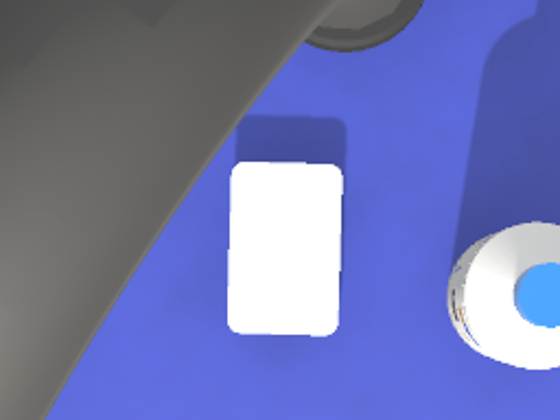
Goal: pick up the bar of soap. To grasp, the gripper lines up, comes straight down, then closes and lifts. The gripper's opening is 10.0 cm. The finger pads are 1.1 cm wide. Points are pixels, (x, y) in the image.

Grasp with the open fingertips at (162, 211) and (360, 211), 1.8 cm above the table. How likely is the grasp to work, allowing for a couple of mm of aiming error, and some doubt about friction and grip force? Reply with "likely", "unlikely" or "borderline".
likely
